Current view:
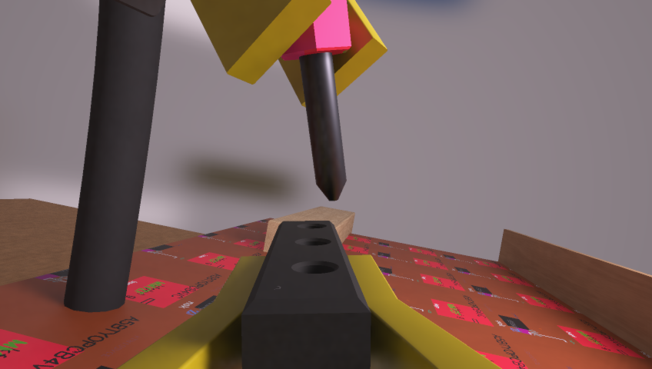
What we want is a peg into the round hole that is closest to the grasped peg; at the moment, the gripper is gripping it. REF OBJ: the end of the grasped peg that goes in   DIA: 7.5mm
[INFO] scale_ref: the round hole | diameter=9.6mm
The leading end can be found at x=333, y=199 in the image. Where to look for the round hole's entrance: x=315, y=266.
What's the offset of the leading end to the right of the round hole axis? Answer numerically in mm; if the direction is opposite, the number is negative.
4.4
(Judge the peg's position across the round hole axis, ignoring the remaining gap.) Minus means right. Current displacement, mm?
-4.4 mm
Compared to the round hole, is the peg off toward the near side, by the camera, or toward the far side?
Toward the far side, 3.0 mm.
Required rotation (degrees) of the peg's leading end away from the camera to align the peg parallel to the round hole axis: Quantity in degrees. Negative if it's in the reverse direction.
-9
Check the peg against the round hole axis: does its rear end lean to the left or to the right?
Left
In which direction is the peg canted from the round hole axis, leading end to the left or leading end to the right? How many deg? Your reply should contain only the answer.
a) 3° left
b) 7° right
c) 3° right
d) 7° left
b
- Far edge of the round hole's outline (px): x=315, y=261
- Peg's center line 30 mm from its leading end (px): x=317, y=73
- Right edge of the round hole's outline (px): x=335, y=266
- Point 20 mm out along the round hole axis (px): x=315, y=183
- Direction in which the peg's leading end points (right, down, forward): [0.12, 0.97, 0.23]
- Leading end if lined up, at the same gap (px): x=315, y=201
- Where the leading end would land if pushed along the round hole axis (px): x=333, y=263
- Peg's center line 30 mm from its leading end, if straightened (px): x=333, y=75
